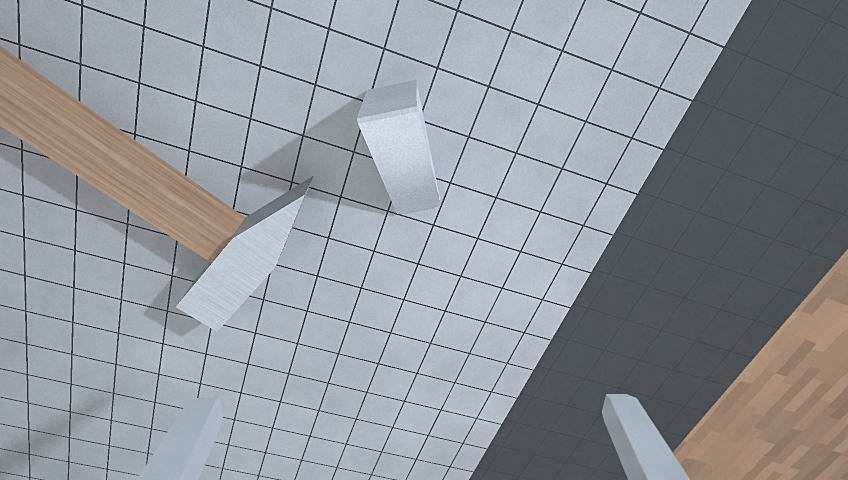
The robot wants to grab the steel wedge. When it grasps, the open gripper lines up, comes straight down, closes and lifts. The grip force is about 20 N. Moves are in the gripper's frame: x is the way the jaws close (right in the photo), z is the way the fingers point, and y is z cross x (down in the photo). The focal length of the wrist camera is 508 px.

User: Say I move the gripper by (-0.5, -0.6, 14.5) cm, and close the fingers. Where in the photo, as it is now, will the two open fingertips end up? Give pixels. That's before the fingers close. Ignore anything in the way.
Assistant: (315, 147) and (488, 147)

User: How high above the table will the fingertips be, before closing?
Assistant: 1.7 cm

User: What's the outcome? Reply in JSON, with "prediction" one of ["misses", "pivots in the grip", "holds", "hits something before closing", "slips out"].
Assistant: {"prediction": "holds"}
